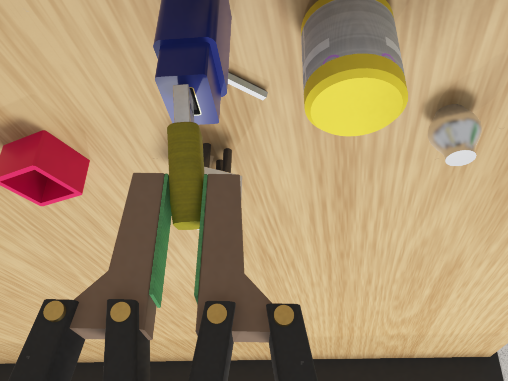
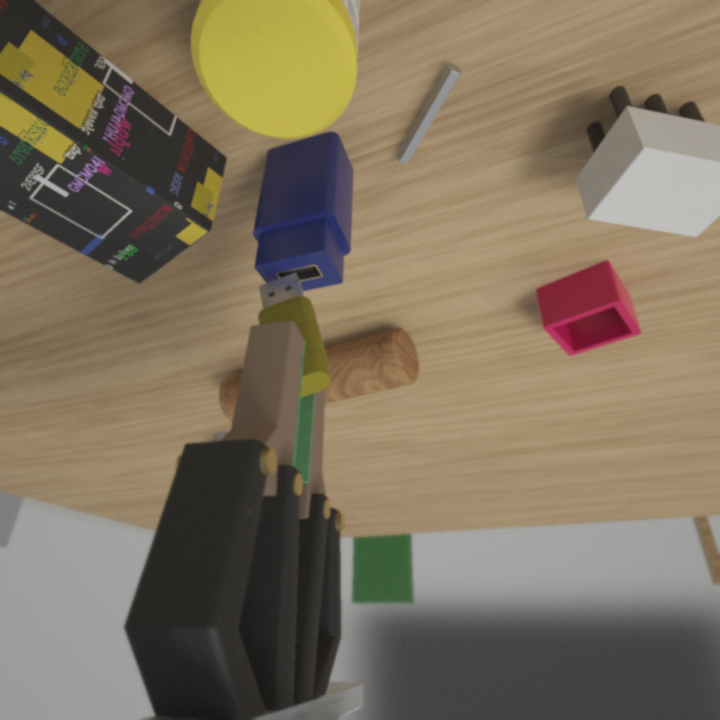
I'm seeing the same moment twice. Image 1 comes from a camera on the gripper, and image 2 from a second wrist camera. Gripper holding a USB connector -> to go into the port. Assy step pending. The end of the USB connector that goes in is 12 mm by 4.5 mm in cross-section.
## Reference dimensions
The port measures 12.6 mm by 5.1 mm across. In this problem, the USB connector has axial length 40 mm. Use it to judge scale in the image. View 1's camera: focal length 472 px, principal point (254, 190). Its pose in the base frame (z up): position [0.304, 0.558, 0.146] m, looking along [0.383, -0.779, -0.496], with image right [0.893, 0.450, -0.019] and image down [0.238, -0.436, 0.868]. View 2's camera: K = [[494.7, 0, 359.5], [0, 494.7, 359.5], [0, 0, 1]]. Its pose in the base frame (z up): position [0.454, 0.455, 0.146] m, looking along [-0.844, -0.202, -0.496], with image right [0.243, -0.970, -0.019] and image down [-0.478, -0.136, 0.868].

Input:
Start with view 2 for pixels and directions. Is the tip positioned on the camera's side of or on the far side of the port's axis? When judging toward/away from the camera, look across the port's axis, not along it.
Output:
far side

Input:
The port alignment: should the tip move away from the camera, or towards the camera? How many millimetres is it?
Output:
towards, 3.2 mm

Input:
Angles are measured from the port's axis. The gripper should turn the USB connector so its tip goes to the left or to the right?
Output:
So the tip goes to the right.

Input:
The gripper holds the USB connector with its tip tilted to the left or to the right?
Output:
The tip is tilted to the left.

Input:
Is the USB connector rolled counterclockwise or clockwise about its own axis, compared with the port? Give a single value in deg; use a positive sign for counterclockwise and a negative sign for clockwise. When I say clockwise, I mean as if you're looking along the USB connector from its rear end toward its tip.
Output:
-6

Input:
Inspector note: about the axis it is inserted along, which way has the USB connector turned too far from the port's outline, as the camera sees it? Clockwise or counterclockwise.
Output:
clockwise

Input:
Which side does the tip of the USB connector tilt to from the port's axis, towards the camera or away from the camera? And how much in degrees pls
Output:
away, 12°

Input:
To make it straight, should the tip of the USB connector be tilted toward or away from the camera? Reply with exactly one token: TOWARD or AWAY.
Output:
TOWARD

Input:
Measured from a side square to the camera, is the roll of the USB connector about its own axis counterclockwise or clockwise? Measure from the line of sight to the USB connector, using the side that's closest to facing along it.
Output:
counterclockwise
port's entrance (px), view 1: (188, 101)
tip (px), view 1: (183, 93)
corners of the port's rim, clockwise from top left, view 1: (175, 88), (192, 87), (200, 114), (185, 115)
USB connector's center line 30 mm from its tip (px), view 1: (188, 191)
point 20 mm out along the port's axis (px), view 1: (182, 155)
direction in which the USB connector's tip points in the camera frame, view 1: [-0.08, -0.97, 0.22]
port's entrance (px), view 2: (299, 274)
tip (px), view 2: (279, 283)
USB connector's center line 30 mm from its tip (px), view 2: (296, 358)
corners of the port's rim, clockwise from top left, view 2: (276, 273), (315, 265), (322, 275), (284, 283)
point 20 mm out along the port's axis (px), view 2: (293, 330)
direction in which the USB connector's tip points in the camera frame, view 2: [-0.24, -0.75, 0.61]
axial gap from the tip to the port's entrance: 2.0 mm
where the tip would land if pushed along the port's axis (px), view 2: (280, 278)
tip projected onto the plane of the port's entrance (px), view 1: (183, 87)

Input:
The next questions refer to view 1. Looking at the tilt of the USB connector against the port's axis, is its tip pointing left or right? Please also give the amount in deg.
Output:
left, 9°

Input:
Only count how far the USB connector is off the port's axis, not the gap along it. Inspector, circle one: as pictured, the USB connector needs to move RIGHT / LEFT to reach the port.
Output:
Right

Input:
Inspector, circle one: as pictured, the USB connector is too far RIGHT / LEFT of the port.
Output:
Left
